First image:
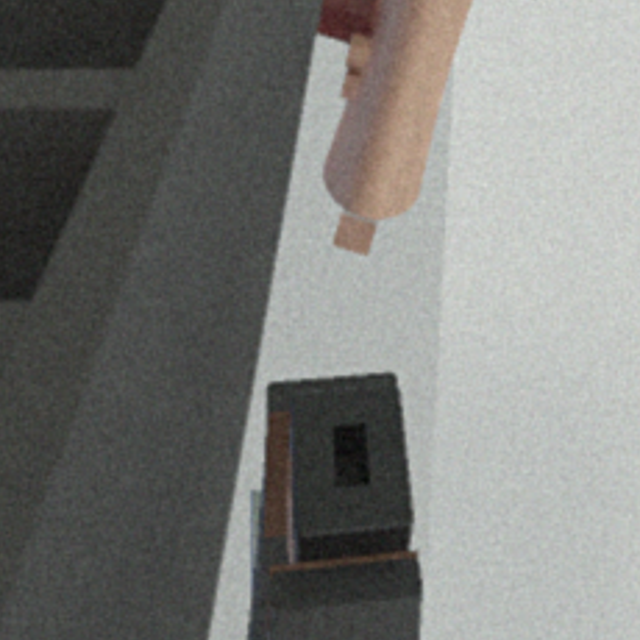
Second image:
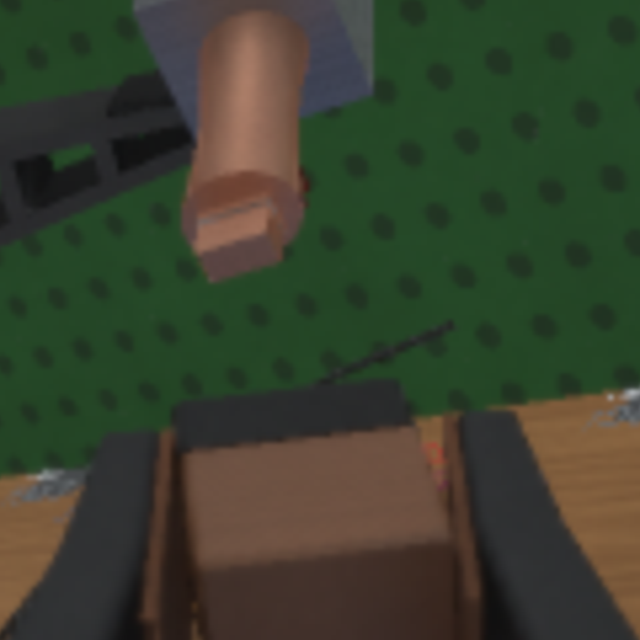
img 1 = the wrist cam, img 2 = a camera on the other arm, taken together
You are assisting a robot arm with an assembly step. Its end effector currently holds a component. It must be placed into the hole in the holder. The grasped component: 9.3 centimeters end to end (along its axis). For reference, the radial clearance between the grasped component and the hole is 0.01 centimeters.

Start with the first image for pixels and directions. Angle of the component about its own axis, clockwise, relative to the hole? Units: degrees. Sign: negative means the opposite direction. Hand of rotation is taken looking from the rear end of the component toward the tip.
19
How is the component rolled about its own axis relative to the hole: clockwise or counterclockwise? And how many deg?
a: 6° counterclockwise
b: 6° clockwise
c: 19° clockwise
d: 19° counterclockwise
c
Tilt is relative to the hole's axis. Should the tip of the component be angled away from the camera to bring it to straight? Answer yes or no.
yes
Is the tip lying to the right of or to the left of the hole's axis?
left
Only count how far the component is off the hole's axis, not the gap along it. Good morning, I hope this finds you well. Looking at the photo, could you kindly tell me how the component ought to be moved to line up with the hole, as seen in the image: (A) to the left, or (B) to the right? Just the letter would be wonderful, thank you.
B
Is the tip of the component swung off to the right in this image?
No.
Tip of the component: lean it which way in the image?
Right
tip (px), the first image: (357, 227)
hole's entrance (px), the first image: (351, 455)
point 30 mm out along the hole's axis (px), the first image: (363, 315)
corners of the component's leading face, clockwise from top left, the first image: (347, 199), (382, 210), (367, 258), (331, 246)
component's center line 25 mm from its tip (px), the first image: (410, 47)
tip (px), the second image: (238, 257)
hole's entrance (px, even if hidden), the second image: (291, 467)
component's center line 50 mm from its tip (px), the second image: (257, 20)
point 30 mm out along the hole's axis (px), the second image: (252, 311)
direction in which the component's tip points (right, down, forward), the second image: [0.01, 0.65, -0.76]
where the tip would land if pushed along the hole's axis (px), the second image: (293, 482)
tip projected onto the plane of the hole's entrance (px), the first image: (339, 455)
